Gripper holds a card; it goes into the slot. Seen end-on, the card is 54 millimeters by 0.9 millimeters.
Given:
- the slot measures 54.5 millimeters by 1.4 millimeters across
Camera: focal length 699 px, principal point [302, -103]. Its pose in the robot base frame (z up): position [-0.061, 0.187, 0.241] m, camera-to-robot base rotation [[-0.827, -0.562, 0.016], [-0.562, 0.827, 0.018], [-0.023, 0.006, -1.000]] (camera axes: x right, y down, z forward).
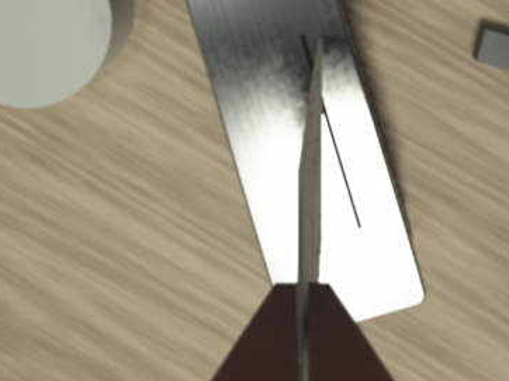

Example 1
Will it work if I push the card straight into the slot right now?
Not yet. Tilt the card's back end 2.1° right, pivoting on its tip. Turn it 16.7° counterclockwise, as seen from its back end. Move the card 3 mm right and 1 mm to the near side. Then guide it straight in.
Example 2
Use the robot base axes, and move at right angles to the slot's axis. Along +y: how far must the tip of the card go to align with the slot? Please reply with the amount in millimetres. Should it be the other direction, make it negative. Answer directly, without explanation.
-2
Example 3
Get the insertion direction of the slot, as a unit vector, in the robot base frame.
[0.00, 0.00, -1.00]
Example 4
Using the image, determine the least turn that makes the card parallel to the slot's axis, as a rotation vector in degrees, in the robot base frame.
[2, -1, 0]
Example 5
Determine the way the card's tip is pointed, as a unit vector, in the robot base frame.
[-0.02, -0.03, -1.00]
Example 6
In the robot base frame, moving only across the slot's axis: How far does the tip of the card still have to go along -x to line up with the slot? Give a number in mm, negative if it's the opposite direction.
2
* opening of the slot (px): [331, 131]
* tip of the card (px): [320, 140]
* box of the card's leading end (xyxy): [318, 42, 322, 237]
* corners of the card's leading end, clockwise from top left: [318, 42], [322, 42], [322, 237], [318, 237]
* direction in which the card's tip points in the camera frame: [0.06, -0.02, 1.00]
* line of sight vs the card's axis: 20.2°
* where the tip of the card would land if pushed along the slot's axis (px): [320, 134]
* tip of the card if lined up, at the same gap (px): [331, 137]
